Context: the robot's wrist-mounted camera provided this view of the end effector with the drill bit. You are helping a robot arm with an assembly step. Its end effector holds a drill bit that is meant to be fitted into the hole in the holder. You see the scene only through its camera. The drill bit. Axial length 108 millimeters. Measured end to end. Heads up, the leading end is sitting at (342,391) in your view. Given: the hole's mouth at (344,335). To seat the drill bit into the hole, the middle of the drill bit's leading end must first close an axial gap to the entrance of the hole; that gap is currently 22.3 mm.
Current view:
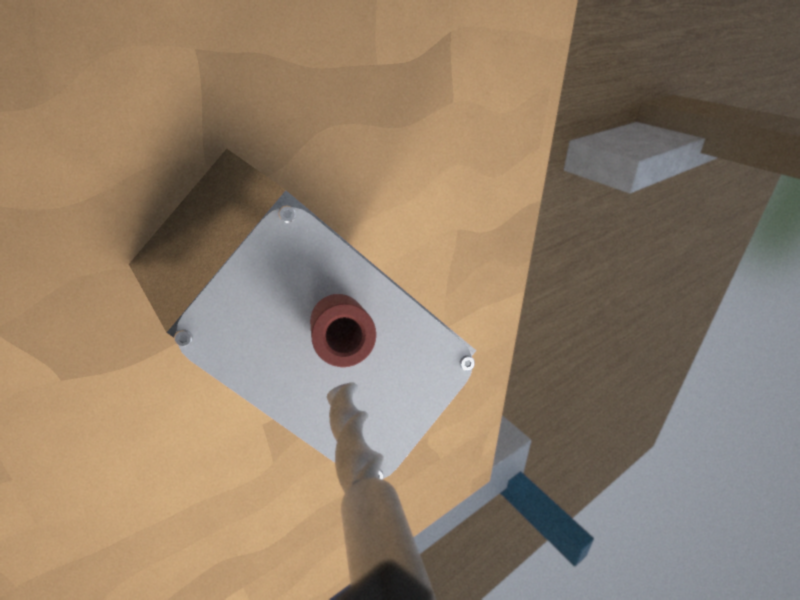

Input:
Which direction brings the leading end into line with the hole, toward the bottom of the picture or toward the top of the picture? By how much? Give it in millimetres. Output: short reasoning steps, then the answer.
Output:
Leading end at (342,391), hole at (344,335)
Gap along the axis ≈ 22.3 mm
Pushed straight in, it lands at (337,371)
Its miss has a component of 34.8 px toward the bottom of the picture
Scale that way ≈ 3.04 px/mm
Offset = 34.8 / 3.04 = 11.4 mm
Answer: Up, 11.4 mm

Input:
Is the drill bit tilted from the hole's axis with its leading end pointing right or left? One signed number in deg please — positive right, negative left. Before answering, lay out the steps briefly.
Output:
Leading end at (342,391)
50 mm back along its center line: (362,475)
If it were straight, that would be at (363,476)
The difference has a component of 1.0 px left
At about 5.62 px/mm, that's 1.0 / 5.62 = 0.2 mm
Its tail end leans asin(0.2 / 50) = 0° that way
Answer: 0

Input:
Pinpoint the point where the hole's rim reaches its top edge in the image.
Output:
(344,317)

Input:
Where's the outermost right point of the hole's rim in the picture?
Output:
(362,335)

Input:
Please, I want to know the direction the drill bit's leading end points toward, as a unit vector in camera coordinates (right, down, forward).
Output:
[-0.19, -0.11, 0.98]
